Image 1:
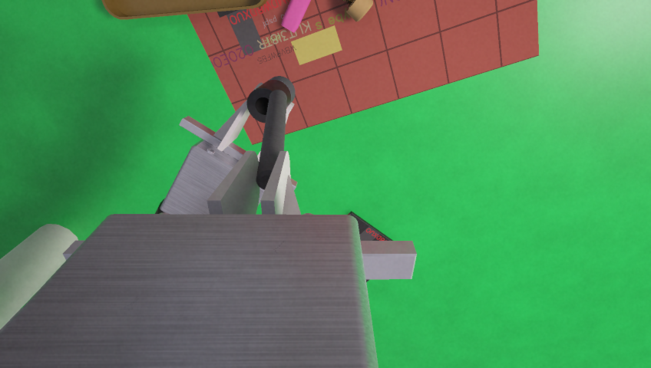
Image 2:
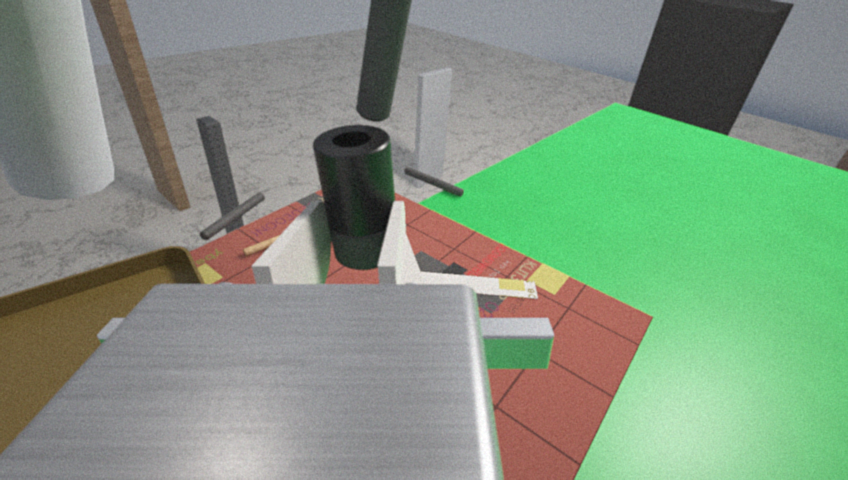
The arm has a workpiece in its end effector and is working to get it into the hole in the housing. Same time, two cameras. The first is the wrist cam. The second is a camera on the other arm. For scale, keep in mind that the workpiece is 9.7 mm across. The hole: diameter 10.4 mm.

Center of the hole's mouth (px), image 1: (263, 106)
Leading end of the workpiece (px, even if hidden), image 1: (278, 97)
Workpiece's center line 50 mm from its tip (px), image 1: (273, 142)
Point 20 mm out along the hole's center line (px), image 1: (252, 116)
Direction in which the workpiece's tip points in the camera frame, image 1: [-0.08, -0.60, 0.80]
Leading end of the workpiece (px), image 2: (372, 116)
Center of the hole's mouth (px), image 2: (351, 139)
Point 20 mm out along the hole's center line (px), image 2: (340, 61)
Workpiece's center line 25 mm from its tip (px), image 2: (387, 23)
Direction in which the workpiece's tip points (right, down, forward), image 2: [-0.23, 0.77, 0.60]
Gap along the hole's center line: 2.3 mm
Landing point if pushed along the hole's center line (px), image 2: (373, 123)
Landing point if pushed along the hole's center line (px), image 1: (279, 96)
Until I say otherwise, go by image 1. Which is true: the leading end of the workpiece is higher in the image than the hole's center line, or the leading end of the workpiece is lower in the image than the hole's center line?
Higher
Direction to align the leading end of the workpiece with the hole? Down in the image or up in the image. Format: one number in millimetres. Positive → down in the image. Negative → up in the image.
6.1
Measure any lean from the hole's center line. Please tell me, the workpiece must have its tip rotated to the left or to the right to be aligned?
To the right.
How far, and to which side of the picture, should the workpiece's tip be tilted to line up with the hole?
11.6° to the right
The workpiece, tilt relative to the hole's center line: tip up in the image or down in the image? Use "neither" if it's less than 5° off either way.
Up
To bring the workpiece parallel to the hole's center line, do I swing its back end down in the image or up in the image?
Up
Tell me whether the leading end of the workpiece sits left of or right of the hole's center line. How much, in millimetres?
Right, 9.6 mm
